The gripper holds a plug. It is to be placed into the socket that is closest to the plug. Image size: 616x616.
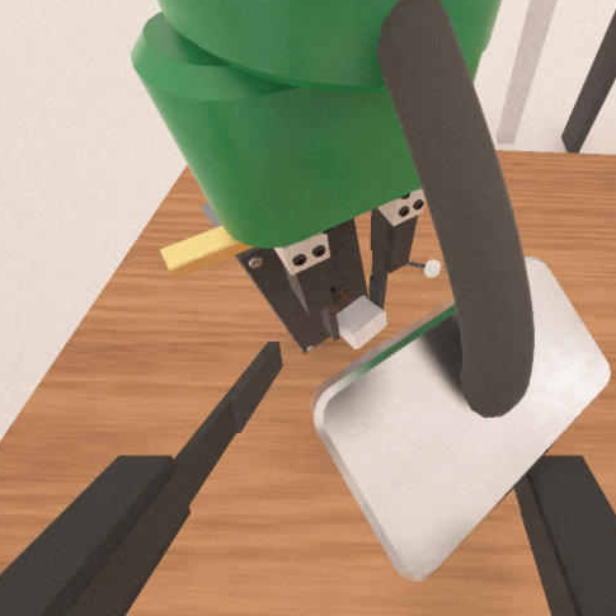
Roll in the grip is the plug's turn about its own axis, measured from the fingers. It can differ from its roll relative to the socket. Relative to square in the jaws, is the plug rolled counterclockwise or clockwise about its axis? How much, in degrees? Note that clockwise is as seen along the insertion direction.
Can't tell exactly from this view: somewhere between 15 degrees clockwise and 13 degrees counterclockwise. I'd look again from closer, or from another side.
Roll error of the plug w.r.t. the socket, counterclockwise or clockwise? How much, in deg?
Unclear from this view: probably between 25 degrees clockwise and 3 degrees counterclockwise. A closer look or another angle would help.
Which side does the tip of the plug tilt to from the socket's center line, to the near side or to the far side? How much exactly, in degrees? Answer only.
8 degrees to the far side
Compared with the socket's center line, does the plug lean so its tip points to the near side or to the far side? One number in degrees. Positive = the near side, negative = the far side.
-8
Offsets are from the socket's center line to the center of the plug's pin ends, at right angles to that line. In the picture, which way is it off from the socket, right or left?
right
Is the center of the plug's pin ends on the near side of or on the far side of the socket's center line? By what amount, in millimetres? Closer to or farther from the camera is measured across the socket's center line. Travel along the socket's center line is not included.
7.9 mm to the far side
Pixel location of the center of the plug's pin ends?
(333, 298)
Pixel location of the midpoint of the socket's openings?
(325, 295)
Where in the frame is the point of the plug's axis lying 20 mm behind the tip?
(350, 313)
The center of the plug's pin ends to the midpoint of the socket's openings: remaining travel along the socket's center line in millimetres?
1.7 mm
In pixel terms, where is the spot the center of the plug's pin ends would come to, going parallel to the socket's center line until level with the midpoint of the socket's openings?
(332, 297)
